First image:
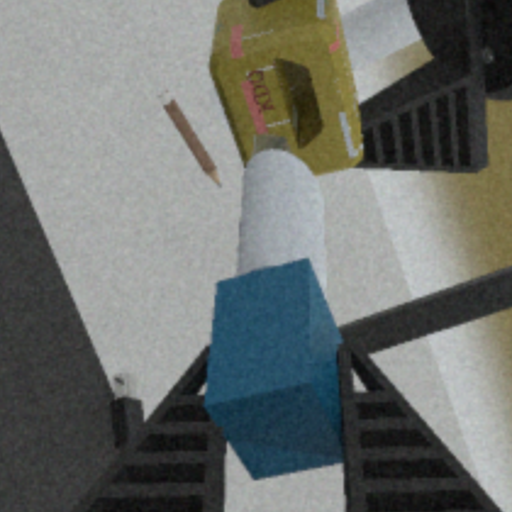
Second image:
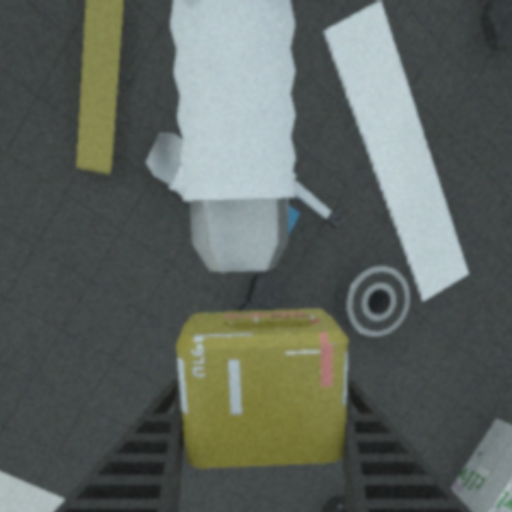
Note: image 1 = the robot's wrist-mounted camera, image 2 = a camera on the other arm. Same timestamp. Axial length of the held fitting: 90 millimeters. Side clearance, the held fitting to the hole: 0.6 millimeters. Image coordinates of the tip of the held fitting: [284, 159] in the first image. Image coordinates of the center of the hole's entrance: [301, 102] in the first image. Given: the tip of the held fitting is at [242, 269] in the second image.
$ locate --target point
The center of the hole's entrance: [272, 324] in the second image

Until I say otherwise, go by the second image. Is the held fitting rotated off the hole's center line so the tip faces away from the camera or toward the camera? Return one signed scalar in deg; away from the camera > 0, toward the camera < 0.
0
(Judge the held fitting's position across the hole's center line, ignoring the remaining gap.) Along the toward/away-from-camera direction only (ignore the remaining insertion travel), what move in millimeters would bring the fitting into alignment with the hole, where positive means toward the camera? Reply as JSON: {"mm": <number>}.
{"mm": 6}
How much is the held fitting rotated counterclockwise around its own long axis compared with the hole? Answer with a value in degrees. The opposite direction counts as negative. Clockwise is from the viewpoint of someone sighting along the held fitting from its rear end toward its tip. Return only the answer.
4
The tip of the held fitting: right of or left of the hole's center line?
left
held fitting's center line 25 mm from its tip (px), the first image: [283, 218]
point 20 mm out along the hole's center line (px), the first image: [301, 144]
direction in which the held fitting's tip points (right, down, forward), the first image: [-0.01, -0.75, 0.66]
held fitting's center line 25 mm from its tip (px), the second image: [238, 163]
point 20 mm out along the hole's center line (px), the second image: [270, 243]
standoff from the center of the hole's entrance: 13 mm
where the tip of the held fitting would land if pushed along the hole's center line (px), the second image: [244, 320]
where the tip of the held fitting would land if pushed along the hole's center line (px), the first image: [284, 132]
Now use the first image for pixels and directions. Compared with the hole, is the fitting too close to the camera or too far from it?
Too far
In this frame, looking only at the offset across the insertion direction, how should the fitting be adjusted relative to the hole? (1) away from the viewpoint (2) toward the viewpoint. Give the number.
2
